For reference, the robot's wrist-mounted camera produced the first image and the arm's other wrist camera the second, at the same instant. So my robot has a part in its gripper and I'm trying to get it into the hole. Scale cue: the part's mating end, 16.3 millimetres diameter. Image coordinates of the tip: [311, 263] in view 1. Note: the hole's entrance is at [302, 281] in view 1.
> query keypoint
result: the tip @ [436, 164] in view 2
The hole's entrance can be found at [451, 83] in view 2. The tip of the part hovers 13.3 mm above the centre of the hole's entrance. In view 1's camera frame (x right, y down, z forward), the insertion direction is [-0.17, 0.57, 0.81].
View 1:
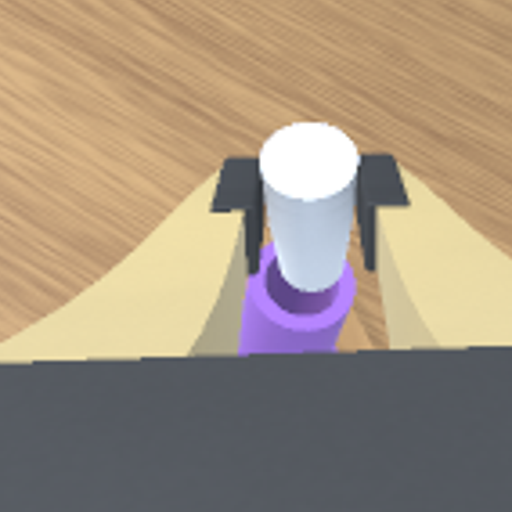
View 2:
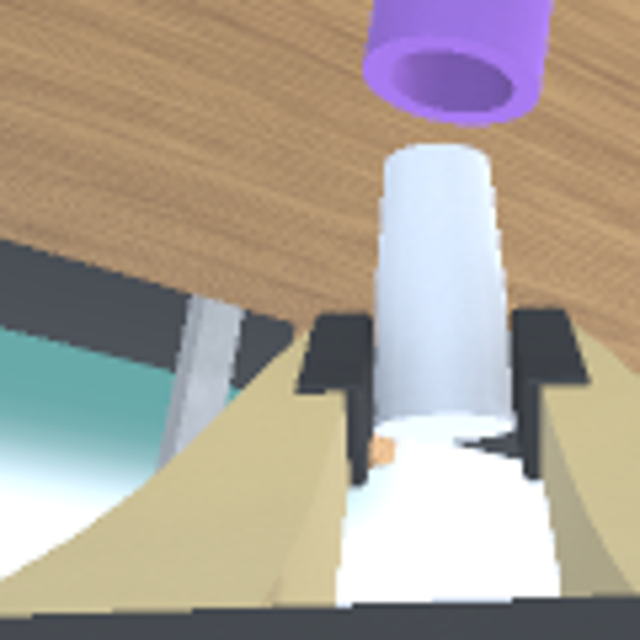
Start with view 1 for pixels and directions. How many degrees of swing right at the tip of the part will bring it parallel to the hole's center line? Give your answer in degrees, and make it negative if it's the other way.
-9
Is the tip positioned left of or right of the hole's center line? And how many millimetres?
Right, 0.9 mm
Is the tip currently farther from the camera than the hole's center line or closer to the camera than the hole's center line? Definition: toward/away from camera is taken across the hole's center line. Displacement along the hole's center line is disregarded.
Closer
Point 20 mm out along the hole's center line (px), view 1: [316, 233]
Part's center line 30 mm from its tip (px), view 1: [309, 176]
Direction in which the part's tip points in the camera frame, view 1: [-0.01, 0.59, 0.81]
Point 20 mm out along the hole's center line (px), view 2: [430, 221]
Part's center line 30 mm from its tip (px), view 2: [443, 390]
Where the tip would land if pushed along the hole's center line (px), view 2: [451, 72]
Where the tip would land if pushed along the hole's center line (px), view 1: [302, 294]
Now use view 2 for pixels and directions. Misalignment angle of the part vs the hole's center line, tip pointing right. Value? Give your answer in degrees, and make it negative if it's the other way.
-10
